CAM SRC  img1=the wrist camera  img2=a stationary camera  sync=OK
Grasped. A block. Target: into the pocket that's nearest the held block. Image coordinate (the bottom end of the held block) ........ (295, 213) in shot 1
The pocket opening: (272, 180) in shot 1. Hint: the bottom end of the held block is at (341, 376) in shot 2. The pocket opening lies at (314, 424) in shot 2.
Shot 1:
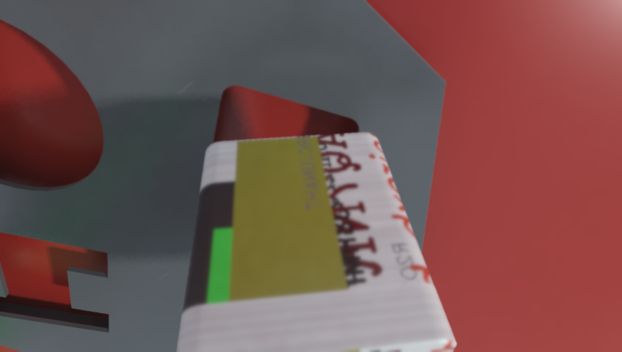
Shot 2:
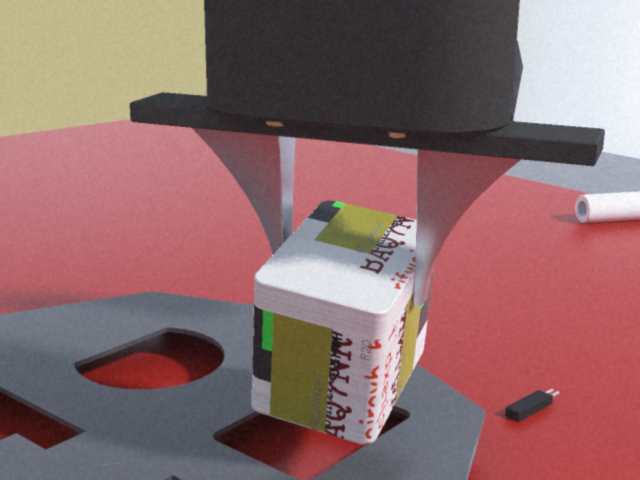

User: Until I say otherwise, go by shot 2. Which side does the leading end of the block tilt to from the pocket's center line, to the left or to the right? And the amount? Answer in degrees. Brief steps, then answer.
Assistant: Leading end at (341, 376)
30 mm back along its center line: (348, 293)
If it were straight, that would be at (344, 284)
The difference has a component of 3.6 px to the right
At about 3.4 px/mm, that's 3.6 / 3.4 = 1.1 mm
Its rear end leans asin(1.1 / 30) = 2° that way, so its leading end points to the left
Answer: left, 2°
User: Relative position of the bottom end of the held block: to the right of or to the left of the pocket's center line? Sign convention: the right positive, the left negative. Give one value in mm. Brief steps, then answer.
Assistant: Leading end at (341, 376), pocket at (314, 424)
Gap along the axis ≈ 17.6 mm
Pushed straight in, it lands at (339, 427)
Its miss has a component of 25.7 px to the right
Scale that way ≈ 3.2 px/mm
Offset = 25.7 / 3.2 = 8.0 mm
Answer: 8.0
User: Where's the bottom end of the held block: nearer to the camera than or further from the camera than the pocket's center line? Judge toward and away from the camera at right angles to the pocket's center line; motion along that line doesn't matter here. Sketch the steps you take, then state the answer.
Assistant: Shot 2: leading end at (341, 376), pocket at (314, 424)
Shot 1: leading end at (295, 213), pocket at (272, 180)
Let g be the gap along the axis, d the offset away from shot 2's camera, and s the offset to the right in shot 2
s ≈ 8.0 mm
In shot 2 it looks 14.9 mm out along the axis: 0.88 g + 0.48 d - 0.01 s = 14.9
In shot 1 it looks 7.9 mm out along the axis: 0.59 g - 0.7 d - 0.41 s = 7.9
Solving: g = 17.6 mm, d = -1.1 mm
Answer: nearer
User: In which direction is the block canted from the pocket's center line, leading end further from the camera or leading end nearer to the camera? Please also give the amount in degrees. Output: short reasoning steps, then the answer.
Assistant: If it were straight, the block would be seen about 64° from end-on
It's seen about 53° from end-on
Its rear end leans 64 - 53 = 11° nearer to the camera, so its leading end points further from the camera
Answer: further, 11°
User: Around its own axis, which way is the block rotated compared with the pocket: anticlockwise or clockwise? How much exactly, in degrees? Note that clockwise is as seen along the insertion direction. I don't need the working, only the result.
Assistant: anticlockwise, 18°
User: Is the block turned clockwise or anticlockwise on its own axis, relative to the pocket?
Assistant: anticlockwise
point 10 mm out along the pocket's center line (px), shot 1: (269, 200)
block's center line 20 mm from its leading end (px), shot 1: (303, 281)
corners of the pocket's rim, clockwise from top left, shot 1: (223, 81), (364, 122), (306, 251), (197, 228)
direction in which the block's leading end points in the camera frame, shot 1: [-0.11, -0.71, 0.70]
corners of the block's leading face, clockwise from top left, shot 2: (316, 316), (426, 346), (371, 448), (246, 409)
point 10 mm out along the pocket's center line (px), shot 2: (314, 395)
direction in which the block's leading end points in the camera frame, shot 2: [-0.05, 0.87, 0.49]
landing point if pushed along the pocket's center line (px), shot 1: (297, 176)
